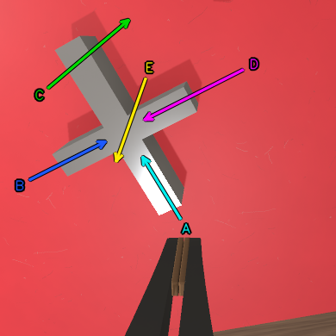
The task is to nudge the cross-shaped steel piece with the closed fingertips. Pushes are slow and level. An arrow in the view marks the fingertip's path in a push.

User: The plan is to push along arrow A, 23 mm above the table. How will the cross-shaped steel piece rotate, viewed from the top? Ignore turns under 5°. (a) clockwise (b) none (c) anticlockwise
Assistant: b
